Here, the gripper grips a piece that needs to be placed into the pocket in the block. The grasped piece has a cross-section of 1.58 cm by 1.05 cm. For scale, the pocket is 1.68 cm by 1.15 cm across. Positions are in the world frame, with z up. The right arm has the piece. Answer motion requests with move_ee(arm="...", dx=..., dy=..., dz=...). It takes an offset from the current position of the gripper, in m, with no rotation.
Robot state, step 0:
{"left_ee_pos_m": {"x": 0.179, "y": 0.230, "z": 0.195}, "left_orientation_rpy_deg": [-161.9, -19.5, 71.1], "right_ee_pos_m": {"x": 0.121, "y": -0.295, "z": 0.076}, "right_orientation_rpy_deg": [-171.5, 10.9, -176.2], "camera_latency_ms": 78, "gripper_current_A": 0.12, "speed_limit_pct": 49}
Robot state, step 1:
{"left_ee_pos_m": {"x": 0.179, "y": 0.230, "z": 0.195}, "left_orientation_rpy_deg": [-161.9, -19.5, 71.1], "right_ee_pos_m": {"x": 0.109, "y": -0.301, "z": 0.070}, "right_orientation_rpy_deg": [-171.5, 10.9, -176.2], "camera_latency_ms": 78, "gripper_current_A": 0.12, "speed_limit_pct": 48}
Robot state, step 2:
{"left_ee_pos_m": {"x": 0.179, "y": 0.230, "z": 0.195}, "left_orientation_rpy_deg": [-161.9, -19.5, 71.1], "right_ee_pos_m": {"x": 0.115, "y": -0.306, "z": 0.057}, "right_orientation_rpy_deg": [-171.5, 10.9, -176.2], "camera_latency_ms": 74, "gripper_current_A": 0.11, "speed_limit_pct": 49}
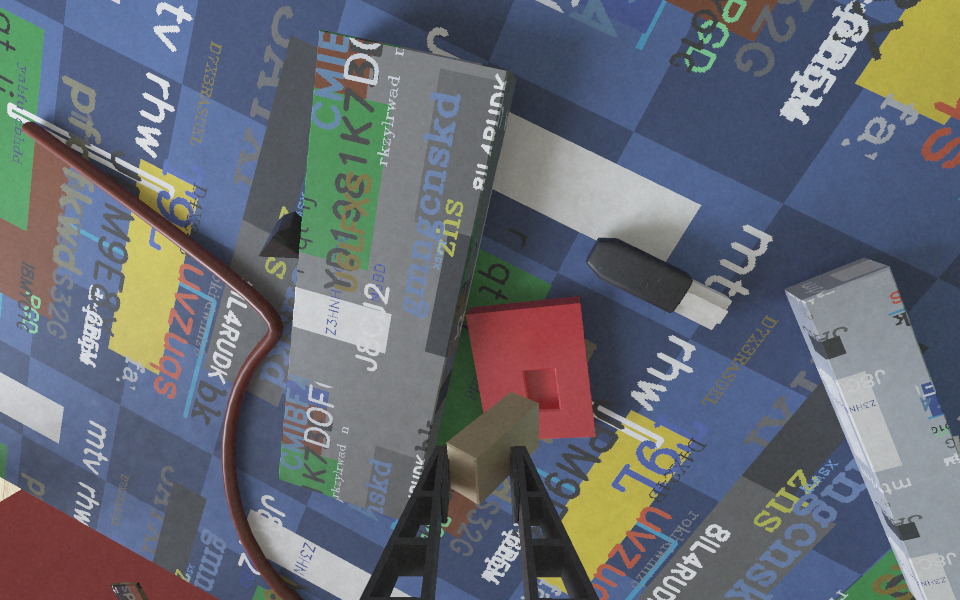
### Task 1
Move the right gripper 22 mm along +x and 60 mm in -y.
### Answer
move_ee(arm="right", dx=0.022, dy=-0.060, dz=0.000)
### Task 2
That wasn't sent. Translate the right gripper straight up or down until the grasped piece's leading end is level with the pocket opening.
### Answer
move_ee(arm="right", dx=0.000, dy=0.000, dz=-0.031)
